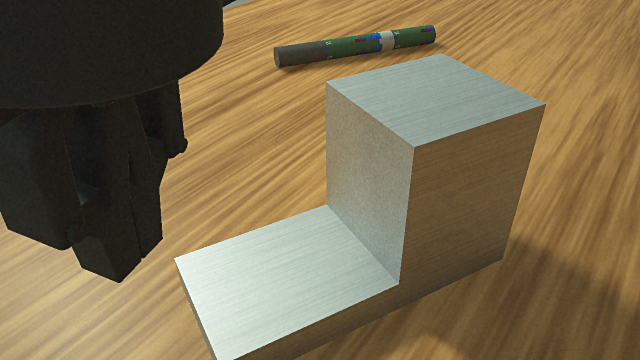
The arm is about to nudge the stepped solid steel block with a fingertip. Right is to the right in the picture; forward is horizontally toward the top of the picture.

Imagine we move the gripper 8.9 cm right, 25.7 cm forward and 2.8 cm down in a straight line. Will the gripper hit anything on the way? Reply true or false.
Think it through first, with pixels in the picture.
Path of the gripper's tip: (123, 252) to (360, 40)
Height above the table: 5.1 cm to 2.3 cm
Nothing is in the way.
Answer: false
